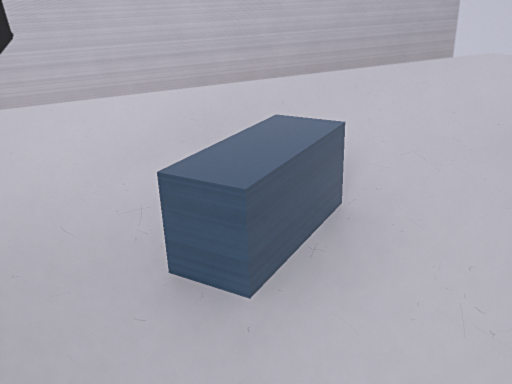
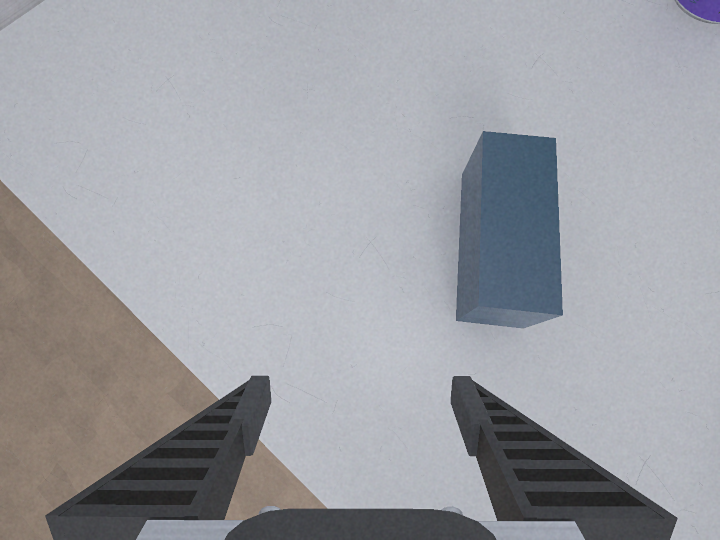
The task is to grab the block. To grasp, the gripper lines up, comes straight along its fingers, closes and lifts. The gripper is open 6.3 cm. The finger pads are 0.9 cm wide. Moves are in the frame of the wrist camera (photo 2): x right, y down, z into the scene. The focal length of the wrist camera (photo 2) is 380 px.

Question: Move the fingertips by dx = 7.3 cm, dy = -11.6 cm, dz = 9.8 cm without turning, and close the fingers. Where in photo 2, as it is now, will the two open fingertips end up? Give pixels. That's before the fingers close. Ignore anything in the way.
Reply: (428, 147) and (532, 147)

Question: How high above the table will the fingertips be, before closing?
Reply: 4.2 cm

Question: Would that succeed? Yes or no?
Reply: No
